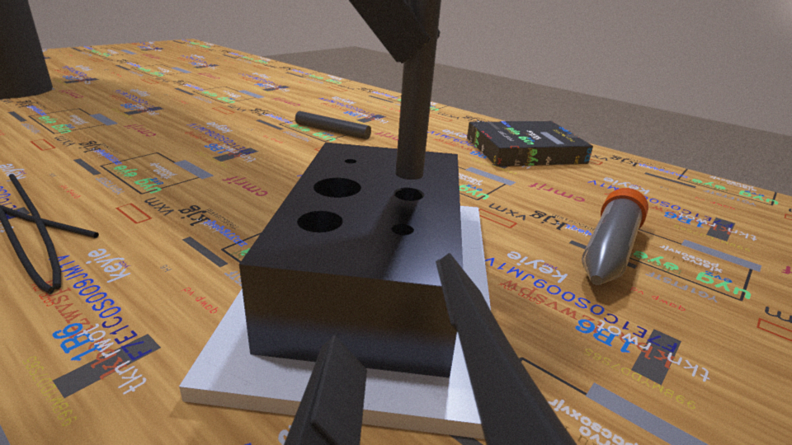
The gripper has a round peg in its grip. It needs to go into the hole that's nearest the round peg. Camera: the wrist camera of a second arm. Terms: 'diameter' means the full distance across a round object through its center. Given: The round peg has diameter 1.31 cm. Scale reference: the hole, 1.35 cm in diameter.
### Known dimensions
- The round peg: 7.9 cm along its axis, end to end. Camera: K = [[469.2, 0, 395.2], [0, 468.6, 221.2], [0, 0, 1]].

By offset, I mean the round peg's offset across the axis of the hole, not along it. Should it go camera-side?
Yes.
